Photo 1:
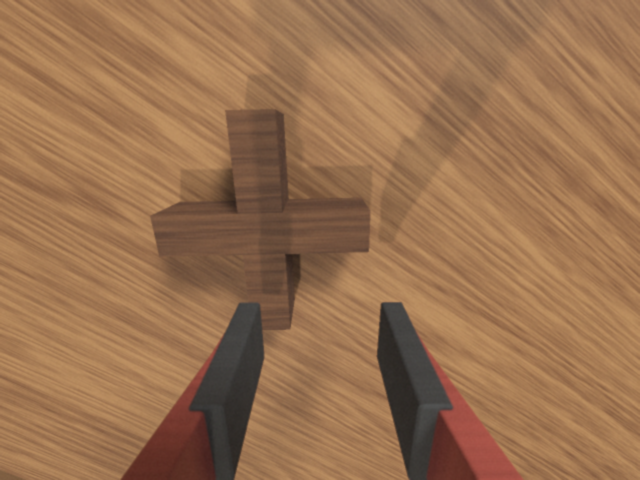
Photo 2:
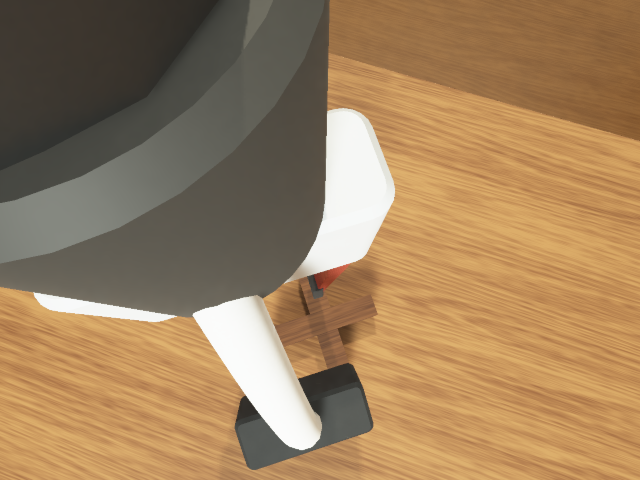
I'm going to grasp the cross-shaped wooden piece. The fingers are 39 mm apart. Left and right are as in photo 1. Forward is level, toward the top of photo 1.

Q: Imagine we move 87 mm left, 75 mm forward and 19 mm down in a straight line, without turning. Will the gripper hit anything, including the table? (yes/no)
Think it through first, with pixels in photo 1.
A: Path of the gripper's tip: (320, 330) to (40, 93)
Height above the table: 47 mm to 28 mm
Nothing is in the way.
Answer: no
